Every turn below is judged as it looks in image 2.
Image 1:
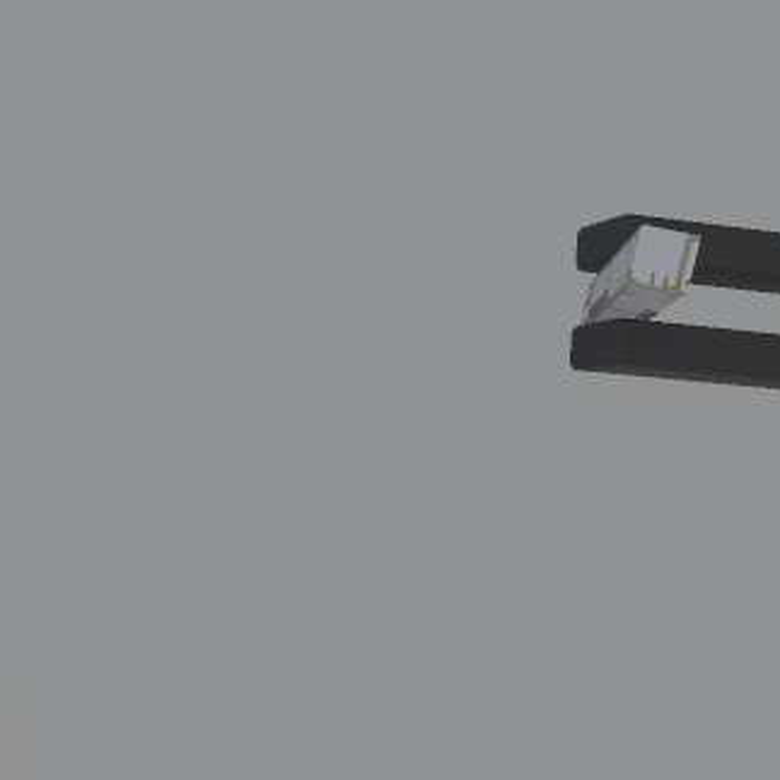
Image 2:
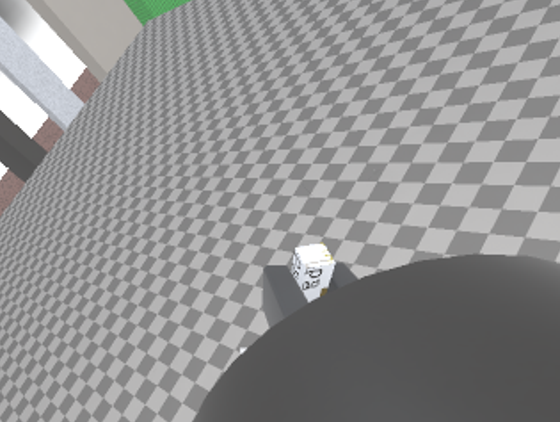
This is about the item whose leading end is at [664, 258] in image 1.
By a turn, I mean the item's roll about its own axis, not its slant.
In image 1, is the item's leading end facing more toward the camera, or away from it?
Toward

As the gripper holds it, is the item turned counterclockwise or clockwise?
Counterclockwise

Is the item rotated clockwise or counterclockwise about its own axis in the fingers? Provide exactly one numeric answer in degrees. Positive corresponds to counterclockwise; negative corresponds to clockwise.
10.4
